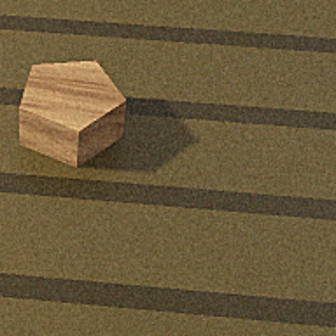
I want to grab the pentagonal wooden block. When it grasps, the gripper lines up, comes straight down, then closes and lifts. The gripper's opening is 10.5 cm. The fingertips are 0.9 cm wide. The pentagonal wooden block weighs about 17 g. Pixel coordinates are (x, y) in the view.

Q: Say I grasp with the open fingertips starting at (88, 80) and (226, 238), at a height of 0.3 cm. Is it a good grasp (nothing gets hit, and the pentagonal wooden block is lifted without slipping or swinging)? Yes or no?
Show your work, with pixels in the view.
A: Way in: clear.
The fingers overlap it by 1.9 cm from their tips.
They only catch its edge, so the first finger pushes it aside.
Answer: No
